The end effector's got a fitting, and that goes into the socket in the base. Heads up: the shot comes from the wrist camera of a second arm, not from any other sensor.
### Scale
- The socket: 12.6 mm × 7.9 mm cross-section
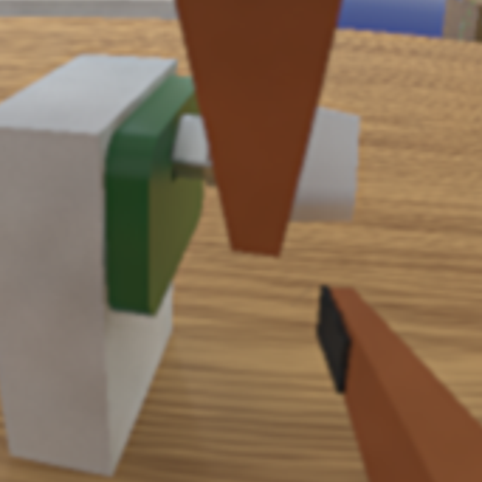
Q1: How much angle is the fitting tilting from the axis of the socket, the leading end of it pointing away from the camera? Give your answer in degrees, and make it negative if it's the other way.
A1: 0

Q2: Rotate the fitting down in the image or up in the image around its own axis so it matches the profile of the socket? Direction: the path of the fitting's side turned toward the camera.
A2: up

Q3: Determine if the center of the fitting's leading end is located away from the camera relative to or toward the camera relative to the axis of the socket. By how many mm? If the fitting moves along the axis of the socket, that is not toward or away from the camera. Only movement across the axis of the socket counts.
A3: Can't tell exactly from this view: somewhere between 9.0 mm toward and 3.0 mm away. A closer look or another angle would help.

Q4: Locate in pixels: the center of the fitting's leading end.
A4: (177, 149)

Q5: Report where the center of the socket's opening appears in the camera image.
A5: (177, 157)

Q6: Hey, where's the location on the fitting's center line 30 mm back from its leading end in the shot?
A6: (338, 165)

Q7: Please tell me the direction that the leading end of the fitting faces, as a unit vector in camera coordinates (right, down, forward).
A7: [-0.98, -0.11, 0.18]

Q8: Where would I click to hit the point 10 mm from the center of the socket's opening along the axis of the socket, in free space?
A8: (229, 161)

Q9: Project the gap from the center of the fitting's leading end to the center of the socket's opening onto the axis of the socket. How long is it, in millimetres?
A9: 0.6 mm

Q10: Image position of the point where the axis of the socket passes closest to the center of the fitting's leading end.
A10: (180, 157)

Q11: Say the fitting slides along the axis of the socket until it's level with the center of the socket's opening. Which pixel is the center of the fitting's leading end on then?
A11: (175, 149)

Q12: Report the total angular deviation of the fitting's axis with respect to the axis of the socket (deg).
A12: 0°
